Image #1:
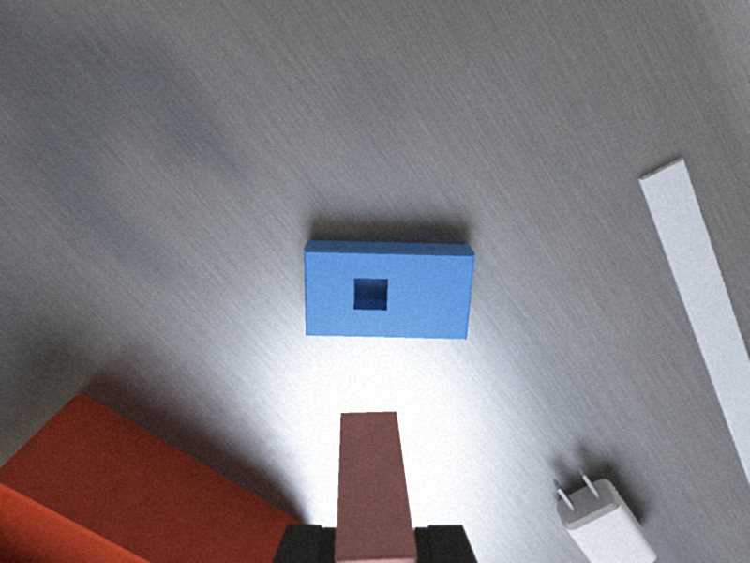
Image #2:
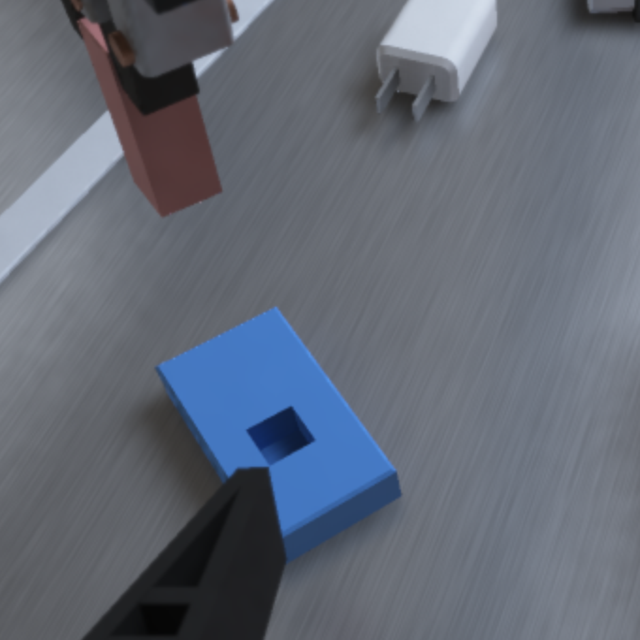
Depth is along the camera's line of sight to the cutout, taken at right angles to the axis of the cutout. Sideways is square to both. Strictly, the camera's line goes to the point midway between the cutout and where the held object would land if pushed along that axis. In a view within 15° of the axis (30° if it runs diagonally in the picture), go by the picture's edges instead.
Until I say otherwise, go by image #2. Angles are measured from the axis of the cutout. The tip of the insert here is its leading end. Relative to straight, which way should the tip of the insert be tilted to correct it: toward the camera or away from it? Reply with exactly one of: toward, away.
away

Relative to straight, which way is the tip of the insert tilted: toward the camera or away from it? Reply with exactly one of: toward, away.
toward

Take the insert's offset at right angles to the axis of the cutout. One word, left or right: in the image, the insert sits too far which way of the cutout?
left

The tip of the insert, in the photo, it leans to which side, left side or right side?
left

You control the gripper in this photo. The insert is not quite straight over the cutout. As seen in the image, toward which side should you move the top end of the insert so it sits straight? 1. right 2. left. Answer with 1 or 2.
2

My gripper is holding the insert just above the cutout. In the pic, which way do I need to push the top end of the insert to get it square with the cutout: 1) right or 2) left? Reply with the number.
2
